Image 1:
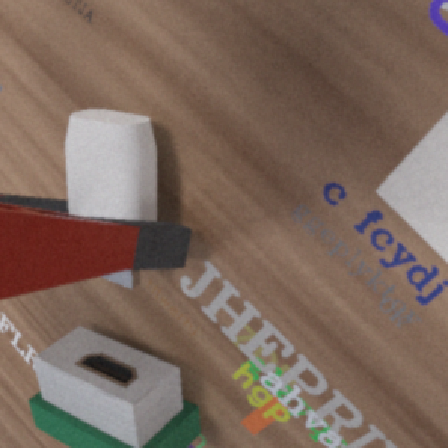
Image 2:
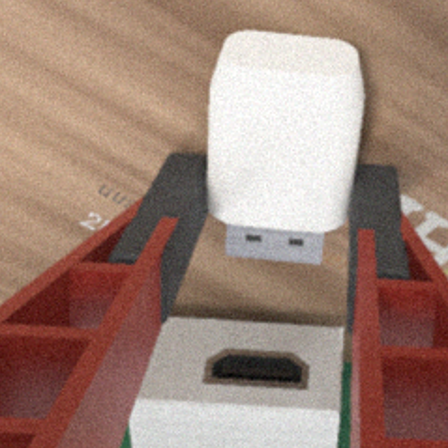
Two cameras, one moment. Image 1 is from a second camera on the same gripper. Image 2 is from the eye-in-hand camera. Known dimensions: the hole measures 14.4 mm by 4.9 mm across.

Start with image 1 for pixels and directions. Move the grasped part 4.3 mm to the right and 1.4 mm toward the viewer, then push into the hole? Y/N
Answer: No. That move goes the wrong way. Tilt the grasped part's back end 3° to the left, pivoting on its tip. Move the grasped part 4.3 mm to the left and 1.4 mm toward the viewer. Then guide it straight in.
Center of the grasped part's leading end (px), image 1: (114, 276)
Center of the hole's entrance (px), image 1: (108, 368)
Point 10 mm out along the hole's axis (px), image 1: (103, 333)
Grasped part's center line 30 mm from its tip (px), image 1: (109, 142)
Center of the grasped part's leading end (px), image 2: (274, 250)
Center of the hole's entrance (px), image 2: (257, 368)
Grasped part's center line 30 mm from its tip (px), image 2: (288, 87)
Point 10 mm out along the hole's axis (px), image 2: (257, 328)
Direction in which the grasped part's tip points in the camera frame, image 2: [-0.11, 0.79, 0.60]
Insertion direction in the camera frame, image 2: [-0.07, 0.77, 0.63]
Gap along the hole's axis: 23.5 mm
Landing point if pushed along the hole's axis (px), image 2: (271, 348)
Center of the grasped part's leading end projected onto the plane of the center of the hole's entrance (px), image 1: (125, 362)
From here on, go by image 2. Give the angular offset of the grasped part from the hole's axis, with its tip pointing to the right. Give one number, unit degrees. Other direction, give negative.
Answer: -2
